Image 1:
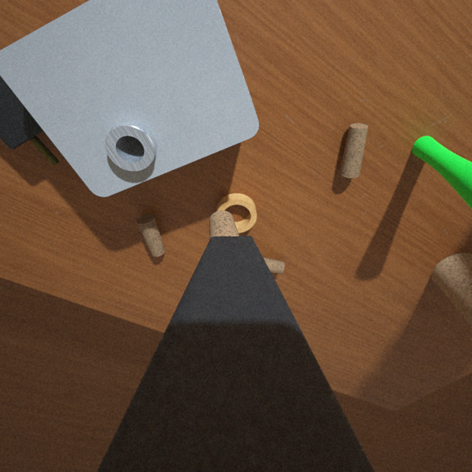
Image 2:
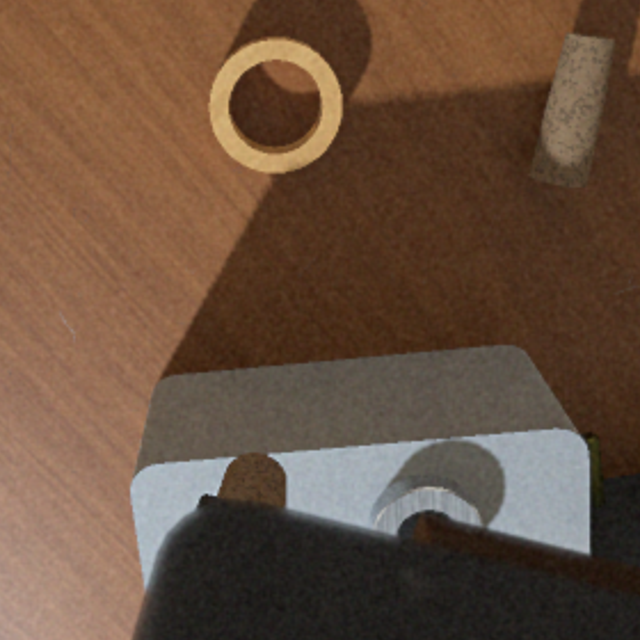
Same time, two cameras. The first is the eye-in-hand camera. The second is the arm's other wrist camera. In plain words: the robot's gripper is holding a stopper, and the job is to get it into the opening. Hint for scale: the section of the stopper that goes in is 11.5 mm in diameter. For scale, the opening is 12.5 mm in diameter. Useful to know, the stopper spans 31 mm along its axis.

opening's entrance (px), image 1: [130, 149]
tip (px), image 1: [221, 221]
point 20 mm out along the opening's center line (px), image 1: [118, 168]
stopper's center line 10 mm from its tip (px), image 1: [223, 235]
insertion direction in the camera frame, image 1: [-0.04, -0.60, 0.80]
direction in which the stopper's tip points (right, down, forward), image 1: [-0.13, -0.56, 0.82]
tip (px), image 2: [255, 481]
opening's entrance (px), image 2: [428, 538]
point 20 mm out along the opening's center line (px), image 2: [445, 597]
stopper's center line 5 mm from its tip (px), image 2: [252, 496]
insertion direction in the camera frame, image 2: [0.02, -0.31, 0.95]
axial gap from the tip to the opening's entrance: 31.7 mm
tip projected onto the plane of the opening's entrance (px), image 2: [255, 401]
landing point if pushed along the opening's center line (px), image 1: [221, 184]

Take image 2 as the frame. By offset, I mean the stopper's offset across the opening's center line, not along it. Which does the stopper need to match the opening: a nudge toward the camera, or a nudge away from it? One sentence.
It needs a nudge away from the camera.

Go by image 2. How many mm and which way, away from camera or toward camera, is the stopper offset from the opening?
34.4 mm toward the camera.

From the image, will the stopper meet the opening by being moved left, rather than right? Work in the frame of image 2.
No

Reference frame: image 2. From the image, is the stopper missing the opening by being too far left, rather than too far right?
Yes

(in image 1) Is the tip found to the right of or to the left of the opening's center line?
right

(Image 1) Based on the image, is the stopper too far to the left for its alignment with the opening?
No
